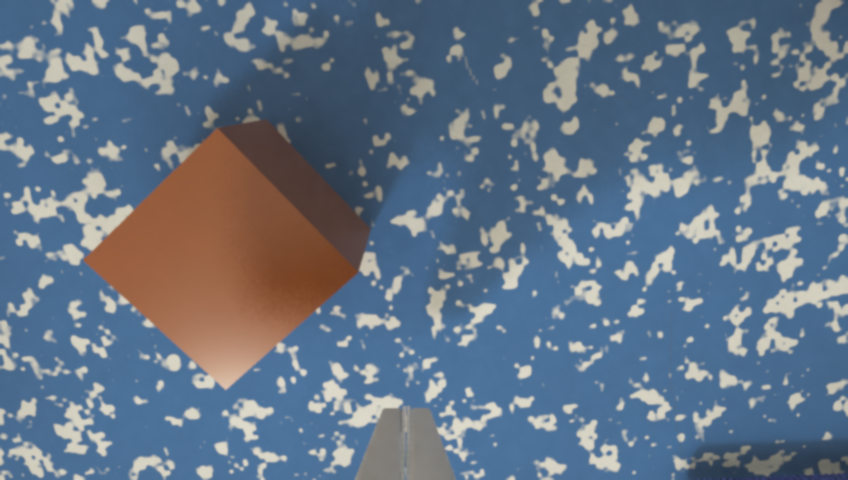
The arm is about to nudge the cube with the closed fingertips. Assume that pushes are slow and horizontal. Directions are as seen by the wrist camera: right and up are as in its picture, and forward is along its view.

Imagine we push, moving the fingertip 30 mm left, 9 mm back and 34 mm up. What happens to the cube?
It slides along with almost no turn.
